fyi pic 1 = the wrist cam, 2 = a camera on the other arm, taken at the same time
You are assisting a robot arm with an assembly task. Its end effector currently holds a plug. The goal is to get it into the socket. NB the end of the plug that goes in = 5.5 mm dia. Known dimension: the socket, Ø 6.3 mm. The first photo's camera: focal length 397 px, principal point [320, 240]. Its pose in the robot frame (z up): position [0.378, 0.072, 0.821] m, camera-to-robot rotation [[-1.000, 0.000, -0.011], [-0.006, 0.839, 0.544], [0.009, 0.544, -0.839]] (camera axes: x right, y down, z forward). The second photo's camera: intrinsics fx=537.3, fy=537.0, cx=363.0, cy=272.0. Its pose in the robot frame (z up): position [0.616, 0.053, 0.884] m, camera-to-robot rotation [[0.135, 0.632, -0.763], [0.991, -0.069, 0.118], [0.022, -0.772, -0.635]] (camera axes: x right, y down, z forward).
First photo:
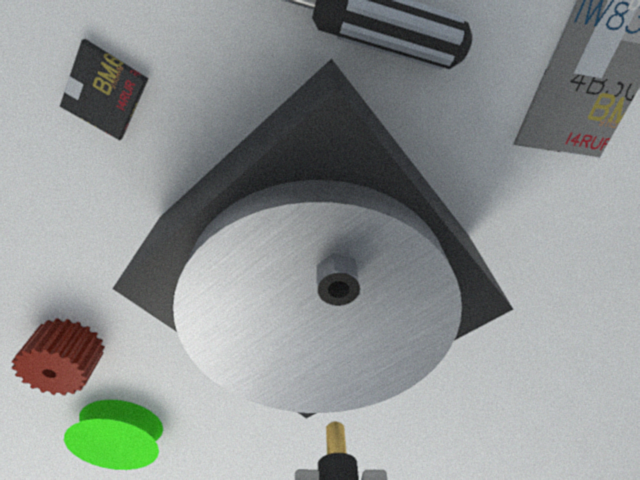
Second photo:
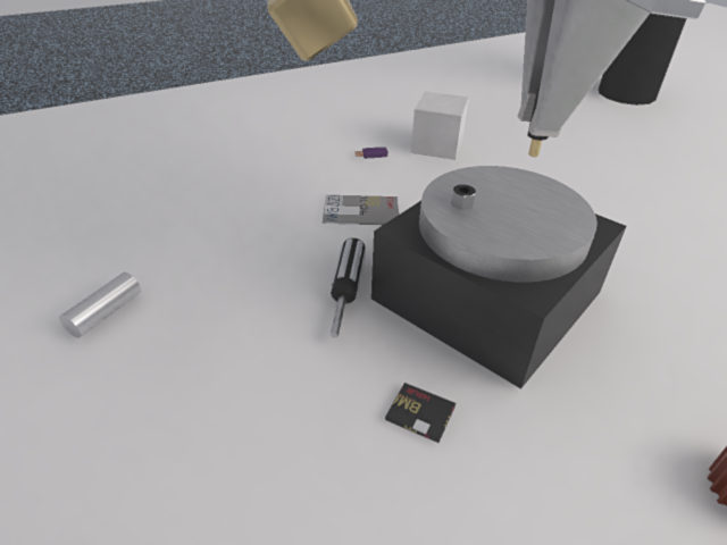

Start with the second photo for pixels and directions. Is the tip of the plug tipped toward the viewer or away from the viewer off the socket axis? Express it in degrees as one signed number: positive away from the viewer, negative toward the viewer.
-1

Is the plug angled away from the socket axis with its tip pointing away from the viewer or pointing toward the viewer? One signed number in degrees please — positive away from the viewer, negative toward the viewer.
-1

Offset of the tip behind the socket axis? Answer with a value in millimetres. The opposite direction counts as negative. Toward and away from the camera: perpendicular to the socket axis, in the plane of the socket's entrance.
13

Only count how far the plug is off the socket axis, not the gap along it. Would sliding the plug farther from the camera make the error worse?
Yes

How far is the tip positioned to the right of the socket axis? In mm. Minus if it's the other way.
32
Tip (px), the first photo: [335, 425]
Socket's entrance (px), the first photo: [338, 289]
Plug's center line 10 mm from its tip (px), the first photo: [337, 459]
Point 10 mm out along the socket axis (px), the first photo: [340, 314]
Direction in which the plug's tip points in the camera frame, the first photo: [-0.02, -0.54, 0.84]
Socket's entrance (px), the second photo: [464, 190]
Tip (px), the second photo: [533, 155]
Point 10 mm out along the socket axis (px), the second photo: [467, 173]
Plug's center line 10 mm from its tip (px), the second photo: [537, 137]
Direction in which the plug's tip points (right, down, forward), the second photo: [-0.01, 0.78, 0.62]
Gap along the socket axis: 19 mm
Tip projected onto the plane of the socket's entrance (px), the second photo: [525, 187]
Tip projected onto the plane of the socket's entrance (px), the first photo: [332, 369]

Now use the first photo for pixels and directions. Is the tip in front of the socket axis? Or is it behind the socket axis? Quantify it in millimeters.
Behind, 34 mm
